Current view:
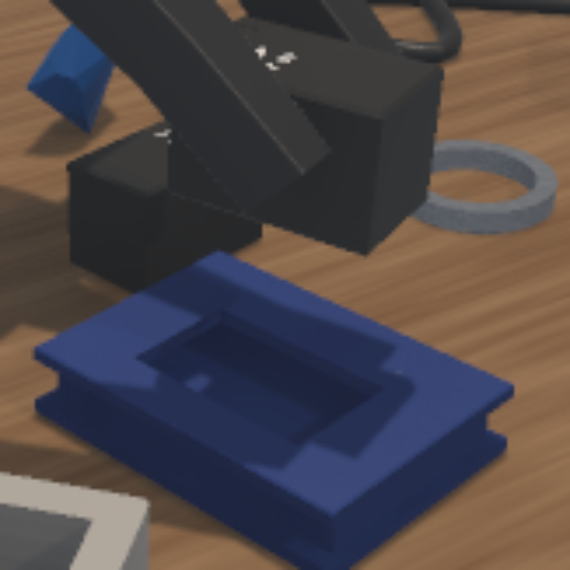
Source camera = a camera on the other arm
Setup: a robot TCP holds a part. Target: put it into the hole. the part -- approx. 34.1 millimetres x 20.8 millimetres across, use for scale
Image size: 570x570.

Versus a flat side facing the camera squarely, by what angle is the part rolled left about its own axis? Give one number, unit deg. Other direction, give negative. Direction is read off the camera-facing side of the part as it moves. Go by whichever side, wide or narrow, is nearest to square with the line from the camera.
+26
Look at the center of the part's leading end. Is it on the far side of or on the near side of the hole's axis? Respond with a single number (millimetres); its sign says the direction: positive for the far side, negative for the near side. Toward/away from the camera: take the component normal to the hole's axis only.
+3.0
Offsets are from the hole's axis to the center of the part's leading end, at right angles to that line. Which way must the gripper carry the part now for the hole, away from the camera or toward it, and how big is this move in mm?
Toward the camera, 3.0 mm.
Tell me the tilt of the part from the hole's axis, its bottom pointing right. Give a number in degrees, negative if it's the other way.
-2
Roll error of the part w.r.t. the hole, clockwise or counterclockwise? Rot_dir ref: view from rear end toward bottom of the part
counterclockwise
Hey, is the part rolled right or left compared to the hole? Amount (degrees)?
12° right
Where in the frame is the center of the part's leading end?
(296, 199)
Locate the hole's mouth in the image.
(257, 372)
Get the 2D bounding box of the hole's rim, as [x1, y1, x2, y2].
[133, 308, 385, 446]
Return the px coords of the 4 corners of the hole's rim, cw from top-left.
(133, 357), (221, 308), (385, 388), (298, 446)
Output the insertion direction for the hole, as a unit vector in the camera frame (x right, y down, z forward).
[0.02, 0.87, 0.49]
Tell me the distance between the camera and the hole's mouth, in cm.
26.6 cm
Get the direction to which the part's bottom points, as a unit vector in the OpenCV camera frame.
[-0.01, 0.86, 0.51]
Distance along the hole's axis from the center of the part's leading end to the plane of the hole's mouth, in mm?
30.4 mm
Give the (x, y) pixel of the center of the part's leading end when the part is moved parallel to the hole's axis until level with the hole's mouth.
(288, 364)
